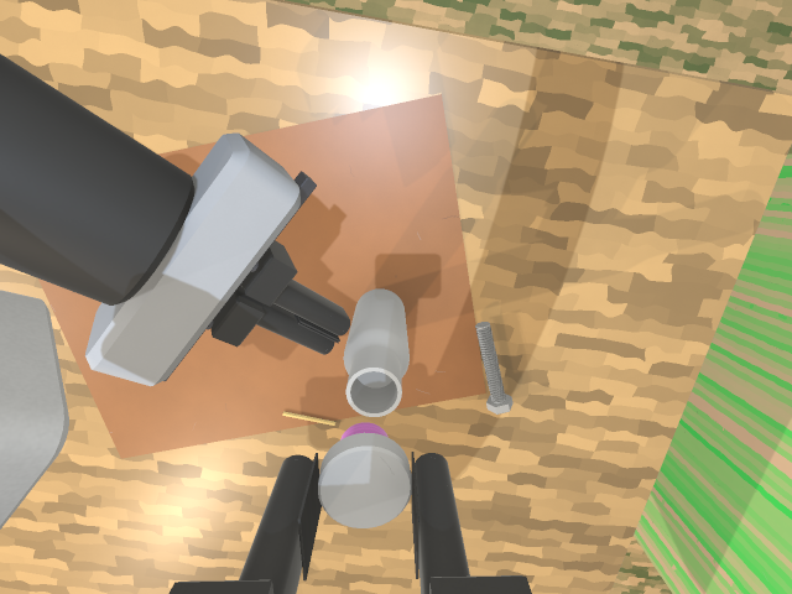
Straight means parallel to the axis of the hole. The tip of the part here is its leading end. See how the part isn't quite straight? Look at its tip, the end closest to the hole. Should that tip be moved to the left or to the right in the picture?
Right
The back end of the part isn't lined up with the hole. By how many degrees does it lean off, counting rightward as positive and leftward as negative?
+4°
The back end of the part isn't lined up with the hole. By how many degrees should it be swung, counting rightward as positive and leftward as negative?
-4°
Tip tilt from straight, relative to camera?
4° away from the camera.
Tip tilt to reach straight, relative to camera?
4° toward the camera.
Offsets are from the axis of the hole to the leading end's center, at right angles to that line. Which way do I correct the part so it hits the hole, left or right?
right
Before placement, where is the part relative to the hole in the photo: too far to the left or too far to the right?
It's too far to the left.
